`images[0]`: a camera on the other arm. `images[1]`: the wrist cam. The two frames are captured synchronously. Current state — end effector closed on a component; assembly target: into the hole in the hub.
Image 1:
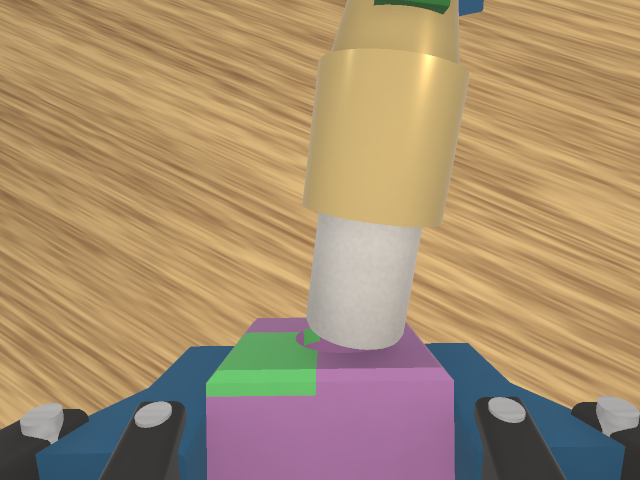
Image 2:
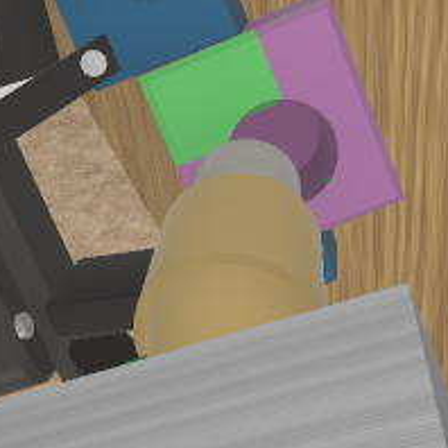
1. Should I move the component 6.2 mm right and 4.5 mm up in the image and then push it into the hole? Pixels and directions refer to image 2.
Not yet. Swing the component's back end 7° right and 11° up in the image, pivoting on its tip. Then make that move, and slide it straight in.
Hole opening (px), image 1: (342,336)
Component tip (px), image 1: (354,325)
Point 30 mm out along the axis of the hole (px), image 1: (341,186)
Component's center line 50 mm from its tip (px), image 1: (399,23)
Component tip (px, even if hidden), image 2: (247,185)
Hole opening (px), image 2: (282,153)
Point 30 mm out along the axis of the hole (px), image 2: (307,198)
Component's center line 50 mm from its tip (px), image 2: (224,375)
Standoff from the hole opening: 4.3 mm
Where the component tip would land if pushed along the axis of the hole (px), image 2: (245,179)
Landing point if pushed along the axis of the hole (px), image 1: (354,349)
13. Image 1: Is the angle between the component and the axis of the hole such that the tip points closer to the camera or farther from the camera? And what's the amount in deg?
Farther, 10°
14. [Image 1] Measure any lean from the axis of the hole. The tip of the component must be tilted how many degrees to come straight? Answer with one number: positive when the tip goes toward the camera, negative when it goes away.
+10°
